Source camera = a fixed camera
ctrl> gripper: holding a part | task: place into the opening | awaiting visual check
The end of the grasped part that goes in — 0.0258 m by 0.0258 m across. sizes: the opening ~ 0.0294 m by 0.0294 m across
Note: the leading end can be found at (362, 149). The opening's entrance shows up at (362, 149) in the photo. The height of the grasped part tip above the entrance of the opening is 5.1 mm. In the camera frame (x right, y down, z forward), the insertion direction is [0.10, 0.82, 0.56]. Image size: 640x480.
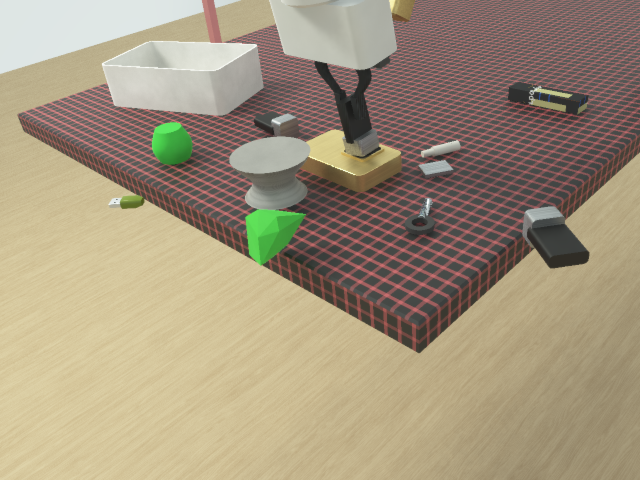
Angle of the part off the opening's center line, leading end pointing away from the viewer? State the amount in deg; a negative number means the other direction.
-3

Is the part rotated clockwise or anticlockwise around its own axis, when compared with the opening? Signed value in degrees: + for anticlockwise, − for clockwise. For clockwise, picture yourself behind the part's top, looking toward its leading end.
0

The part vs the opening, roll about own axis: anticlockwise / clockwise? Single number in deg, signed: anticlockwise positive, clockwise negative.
0

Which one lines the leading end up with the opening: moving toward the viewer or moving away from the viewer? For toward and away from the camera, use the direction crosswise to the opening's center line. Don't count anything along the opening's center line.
Away

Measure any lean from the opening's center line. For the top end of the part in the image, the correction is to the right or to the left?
right

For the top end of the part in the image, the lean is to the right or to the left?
left

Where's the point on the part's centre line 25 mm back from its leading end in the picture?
(357, 126)

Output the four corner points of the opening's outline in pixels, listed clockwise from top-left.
(341, 151), (362, 140), (383, 148), (362, 159)

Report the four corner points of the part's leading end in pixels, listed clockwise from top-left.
(345, 153), (362, 143), (380, 145), (363, 156)

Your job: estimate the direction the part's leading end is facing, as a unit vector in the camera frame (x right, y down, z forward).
[0.27, 0.83, 0.49]

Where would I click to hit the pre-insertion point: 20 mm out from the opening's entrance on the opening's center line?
(361, 131)

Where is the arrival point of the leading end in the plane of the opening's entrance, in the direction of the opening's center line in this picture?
(363, 154)
